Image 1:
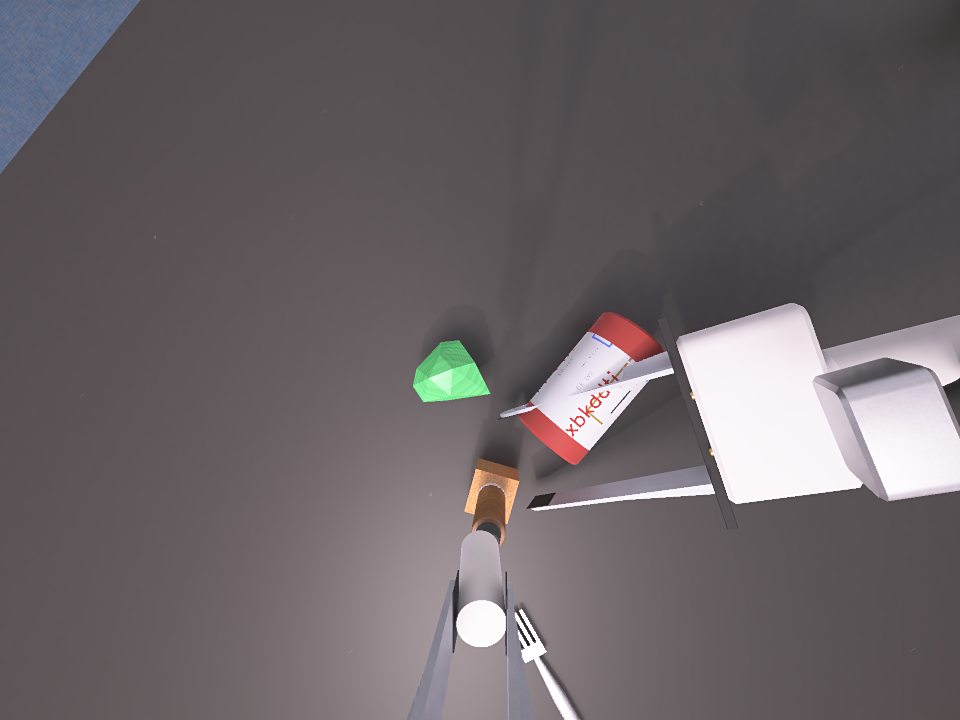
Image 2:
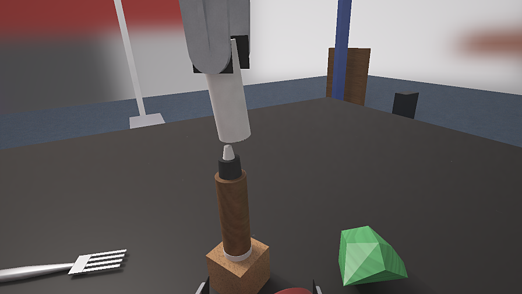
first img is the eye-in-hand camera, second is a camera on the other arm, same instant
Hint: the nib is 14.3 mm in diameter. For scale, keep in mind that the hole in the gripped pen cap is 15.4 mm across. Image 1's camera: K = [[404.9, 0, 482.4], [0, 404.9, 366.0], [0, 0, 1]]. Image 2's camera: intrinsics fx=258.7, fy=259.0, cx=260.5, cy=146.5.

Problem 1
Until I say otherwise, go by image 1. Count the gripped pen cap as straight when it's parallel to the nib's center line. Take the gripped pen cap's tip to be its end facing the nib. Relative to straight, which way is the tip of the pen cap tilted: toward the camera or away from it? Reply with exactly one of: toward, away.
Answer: toward
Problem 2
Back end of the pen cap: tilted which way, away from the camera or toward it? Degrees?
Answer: Away from the camera, 4°
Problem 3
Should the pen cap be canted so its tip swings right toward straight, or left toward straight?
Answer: Right
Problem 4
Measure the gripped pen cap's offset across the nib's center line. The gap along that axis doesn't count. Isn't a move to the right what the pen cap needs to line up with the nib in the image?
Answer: Yes
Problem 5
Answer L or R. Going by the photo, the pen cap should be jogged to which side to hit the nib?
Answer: R
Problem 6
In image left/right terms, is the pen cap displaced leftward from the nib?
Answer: Yes
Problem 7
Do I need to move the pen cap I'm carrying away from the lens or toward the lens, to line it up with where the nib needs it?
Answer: I need to move it away from the lens.
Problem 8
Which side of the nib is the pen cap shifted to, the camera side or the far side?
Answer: The camera side, 3.4 mm.
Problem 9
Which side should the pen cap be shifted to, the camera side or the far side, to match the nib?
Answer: The far side, 3.4 mm.
